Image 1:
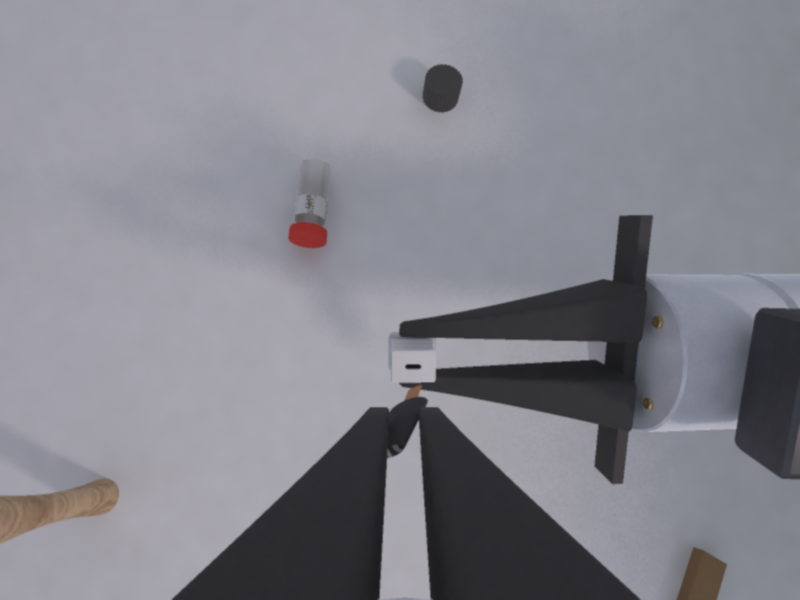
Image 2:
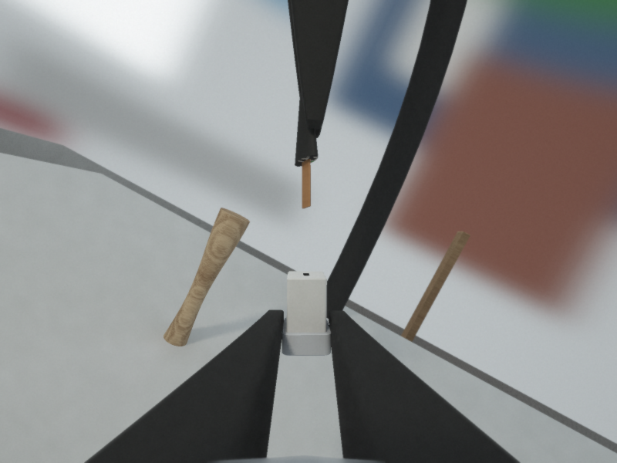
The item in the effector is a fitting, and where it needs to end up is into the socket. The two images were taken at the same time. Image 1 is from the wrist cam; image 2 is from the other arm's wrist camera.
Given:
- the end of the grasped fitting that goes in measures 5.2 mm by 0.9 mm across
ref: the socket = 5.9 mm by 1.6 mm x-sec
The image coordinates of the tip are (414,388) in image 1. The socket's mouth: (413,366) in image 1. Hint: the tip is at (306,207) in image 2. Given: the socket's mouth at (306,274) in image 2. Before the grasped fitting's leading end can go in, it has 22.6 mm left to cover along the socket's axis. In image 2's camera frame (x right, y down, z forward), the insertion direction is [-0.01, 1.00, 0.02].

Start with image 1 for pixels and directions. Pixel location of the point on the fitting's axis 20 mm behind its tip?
(405,413)

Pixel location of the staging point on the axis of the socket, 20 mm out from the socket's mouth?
(414,385)

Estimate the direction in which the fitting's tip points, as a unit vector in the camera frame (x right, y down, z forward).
[0.16, -0.18, 0.97]

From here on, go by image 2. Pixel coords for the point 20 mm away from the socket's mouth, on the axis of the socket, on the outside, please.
(306,215)

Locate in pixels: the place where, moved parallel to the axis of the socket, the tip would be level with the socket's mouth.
(306,274)

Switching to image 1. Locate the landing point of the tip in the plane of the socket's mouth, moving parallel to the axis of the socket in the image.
(413,366)

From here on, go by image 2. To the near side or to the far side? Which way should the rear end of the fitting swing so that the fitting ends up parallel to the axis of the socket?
Near side

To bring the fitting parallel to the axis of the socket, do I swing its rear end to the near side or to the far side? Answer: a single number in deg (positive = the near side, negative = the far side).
9.0

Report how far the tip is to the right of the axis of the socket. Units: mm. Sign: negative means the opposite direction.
-0.1

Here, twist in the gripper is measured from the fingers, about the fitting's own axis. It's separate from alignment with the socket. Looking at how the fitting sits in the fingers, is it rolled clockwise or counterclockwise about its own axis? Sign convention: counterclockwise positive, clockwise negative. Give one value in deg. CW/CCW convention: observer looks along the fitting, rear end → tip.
28.6

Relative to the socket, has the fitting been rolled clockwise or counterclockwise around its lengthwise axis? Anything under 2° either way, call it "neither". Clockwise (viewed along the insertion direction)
Counterclockwise

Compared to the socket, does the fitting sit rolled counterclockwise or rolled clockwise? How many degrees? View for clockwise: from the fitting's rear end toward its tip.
28.5° counterclockwise
